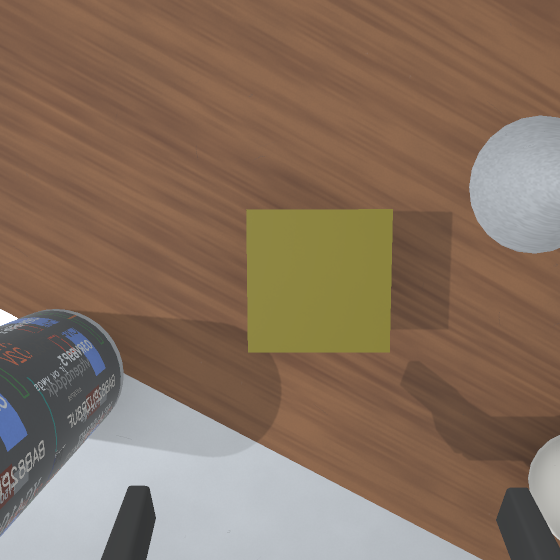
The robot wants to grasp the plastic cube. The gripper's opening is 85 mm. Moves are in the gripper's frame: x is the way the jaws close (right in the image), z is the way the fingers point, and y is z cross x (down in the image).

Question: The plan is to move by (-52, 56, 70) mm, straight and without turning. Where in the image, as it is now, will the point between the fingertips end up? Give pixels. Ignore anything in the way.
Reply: (185, 435)

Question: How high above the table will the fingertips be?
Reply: 52 mm

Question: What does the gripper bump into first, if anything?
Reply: The can

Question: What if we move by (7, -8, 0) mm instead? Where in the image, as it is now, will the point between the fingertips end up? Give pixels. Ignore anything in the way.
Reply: (356, 484)

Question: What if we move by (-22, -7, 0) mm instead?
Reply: (234, 485)
